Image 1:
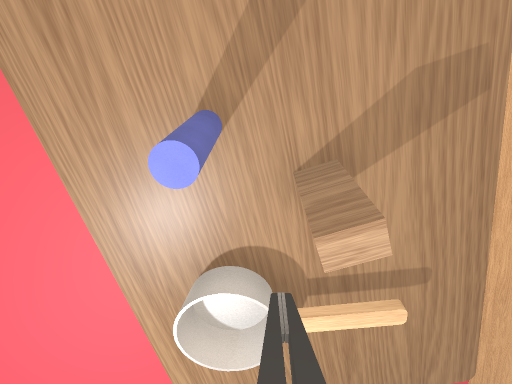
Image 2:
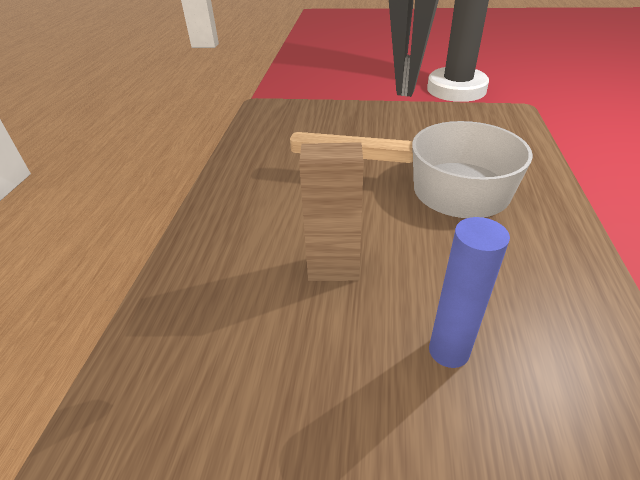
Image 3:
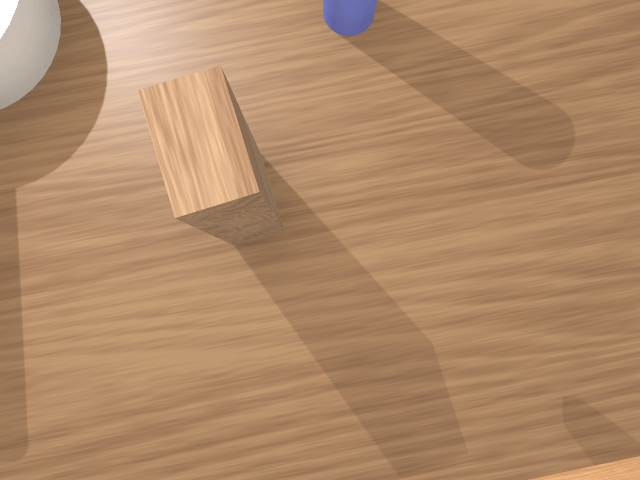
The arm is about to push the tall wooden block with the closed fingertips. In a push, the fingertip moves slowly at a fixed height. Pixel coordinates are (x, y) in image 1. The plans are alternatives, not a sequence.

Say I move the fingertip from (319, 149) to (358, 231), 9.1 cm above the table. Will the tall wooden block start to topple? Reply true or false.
true

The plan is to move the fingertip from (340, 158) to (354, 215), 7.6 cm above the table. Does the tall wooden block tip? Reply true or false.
true

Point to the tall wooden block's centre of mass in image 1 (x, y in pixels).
(331, 205)
